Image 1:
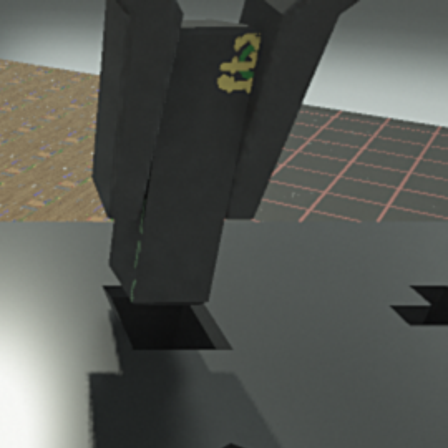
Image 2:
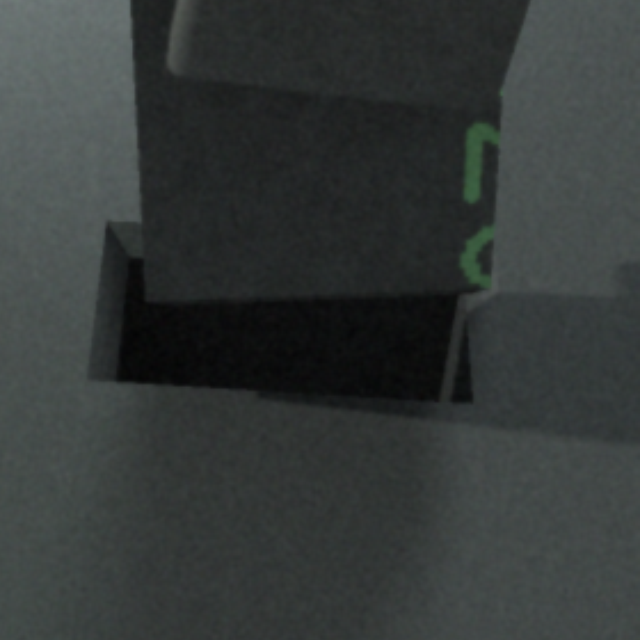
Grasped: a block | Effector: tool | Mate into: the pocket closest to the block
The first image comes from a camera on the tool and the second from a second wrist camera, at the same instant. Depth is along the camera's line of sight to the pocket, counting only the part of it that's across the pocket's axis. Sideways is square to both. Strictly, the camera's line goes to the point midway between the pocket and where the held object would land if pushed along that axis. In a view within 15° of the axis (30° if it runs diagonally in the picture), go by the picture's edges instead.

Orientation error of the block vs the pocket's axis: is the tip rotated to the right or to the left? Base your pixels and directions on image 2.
Right

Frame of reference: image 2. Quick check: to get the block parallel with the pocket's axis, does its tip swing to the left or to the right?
Left

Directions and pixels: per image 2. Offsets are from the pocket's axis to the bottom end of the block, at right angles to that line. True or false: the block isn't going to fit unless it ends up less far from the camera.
False

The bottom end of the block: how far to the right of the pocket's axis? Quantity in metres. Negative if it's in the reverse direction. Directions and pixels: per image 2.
0.0005
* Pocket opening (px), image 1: x=163, y=315
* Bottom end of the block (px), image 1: x=154, y=287
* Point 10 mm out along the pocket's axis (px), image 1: x=177, y=252
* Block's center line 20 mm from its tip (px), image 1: x=177, y=140
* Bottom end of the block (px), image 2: x=314, y=247
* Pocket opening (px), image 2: x=295, y=307
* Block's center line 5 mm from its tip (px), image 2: x=314, y=152
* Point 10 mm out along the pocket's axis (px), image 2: x=320, y=121
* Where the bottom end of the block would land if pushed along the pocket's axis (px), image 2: x=302, y=333
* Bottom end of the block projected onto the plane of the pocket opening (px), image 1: x=148, y=316

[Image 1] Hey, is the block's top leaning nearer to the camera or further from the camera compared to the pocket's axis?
Further
